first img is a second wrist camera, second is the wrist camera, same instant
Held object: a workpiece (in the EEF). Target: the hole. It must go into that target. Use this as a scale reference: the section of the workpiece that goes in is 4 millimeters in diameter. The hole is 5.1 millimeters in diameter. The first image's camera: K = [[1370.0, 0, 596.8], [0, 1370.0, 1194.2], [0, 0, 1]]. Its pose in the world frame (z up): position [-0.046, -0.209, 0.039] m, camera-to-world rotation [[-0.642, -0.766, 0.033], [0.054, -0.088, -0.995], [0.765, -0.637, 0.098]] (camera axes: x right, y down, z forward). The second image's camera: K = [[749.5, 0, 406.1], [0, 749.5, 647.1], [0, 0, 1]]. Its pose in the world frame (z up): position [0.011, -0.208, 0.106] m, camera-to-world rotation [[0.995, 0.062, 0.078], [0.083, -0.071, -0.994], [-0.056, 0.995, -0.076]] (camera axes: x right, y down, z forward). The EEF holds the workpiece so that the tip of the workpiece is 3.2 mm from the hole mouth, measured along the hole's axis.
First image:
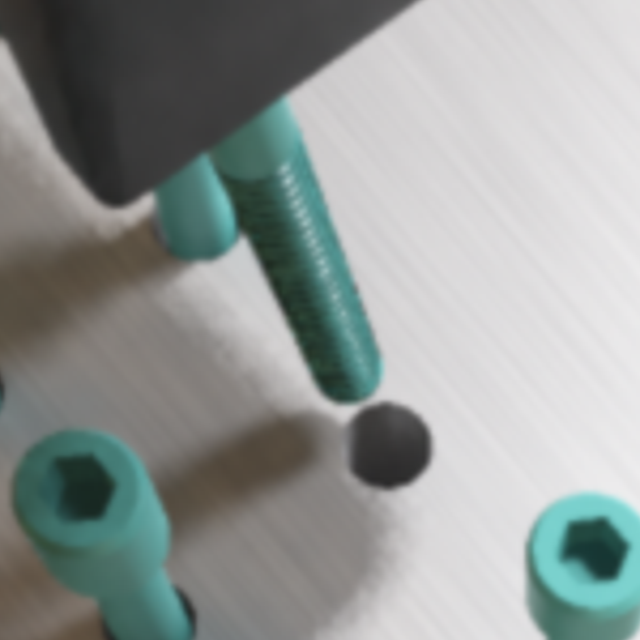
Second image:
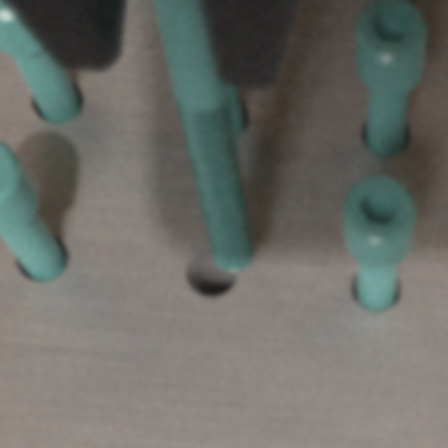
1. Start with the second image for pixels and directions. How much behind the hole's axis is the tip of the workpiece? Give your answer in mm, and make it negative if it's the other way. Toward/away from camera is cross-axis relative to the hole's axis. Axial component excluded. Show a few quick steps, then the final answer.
The second image: tip at (233, 255), hole at (211, 272)
The first image: tip at (348, 370), hole at (387, 445)
Let g be the gap along the axis, d the offset away from the second image's camera, and s the offset to the right in the second image
s ≈ 2.5 mm
In the second image it looks 0.9 mm out along the axis: 0.53 g + 0.85 d - 0.02 s = 0.9
In the first image it looks 3.6 mm out along the axis: 0.54 g - 0.66 d + 0.51 s = 3.6
Solving: g = 3.2 mm, d = -0.9 mm
So: -0.9
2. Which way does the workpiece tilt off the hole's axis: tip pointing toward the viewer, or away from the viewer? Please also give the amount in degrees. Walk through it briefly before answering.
If it were straight, the workpiece would be seen about 32° from end-on
It's seen about 41° from end-on
Its rear end leans 41 - 32 = 9° away from the viewer, so its tip points toward the viewer
So: Toward, 9°
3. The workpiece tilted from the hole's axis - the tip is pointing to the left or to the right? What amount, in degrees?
Left, 4°
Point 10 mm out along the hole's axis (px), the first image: (369, 316)
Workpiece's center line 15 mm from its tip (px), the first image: (262, 162)
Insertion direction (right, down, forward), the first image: [-0.07, 0.07, 1.00]
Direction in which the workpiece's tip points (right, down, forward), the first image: [0.06, -0.02, 1.00]
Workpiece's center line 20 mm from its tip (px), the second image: (191, 44)
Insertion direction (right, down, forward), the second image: [-0.06, 0.07, 1.00]
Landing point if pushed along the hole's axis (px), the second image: (238, 274)
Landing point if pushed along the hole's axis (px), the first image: (355, 409)
